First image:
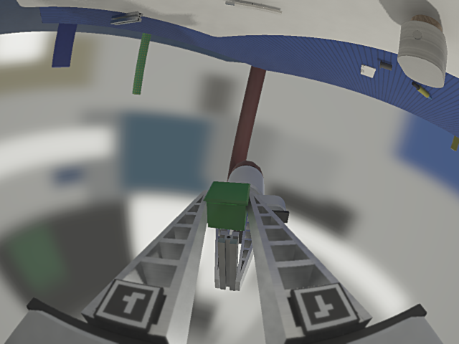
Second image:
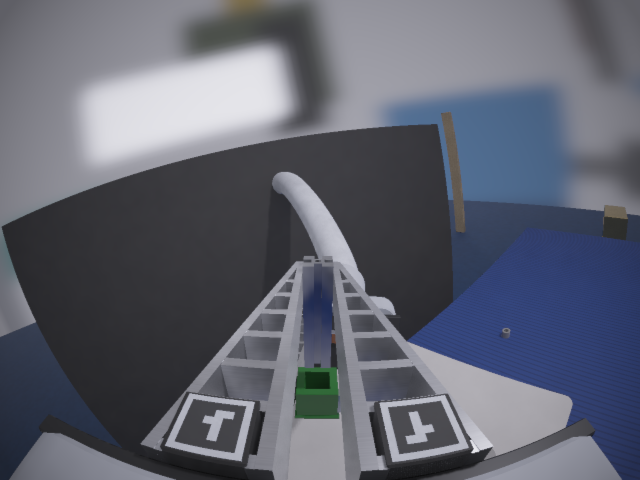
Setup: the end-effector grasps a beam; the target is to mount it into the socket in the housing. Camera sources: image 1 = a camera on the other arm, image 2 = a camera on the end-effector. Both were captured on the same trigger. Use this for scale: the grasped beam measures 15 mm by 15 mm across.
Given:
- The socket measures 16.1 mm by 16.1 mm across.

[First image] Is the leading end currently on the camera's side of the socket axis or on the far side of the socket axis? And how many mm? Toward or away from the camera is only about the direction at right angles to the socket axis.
0.0 mm

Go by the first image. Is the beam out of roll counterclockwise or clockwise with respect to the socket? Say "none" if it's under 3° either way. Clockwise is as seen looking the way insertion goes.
none

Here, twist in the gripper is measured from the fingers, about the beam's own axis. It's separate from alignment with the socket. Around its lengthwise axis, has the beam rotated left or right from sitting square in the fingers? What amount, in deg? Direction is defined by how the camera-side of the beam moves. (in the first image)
0.0°
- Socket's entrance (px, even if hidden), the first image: (228, 219)
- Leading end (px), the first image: (228, 237)
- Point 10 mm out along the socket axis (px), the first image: (228, 229)
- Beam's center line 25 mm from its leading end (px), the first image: (228, 258)
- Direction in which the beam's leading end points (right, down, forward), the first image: [0.00, -0.93, -0.37]
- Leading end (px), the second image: (317, 359)
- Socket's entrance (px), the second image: (317, 380)
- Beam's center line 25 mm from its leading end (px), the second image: (317, 326)
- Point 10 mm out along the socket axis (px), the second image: (317, 368)
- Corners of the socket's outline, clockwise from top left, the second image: (305, 371), (329, 371), (330, 388), (304, 388)
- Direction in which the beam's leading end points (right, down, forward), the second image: [-0.01, 0.96, 0.28]
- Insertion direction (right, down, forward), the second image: [-0.01, 0.96, 0.28]
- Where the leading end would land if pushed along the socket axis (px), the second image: (317, 380)
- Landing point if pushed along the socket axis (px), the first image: (228, 219)
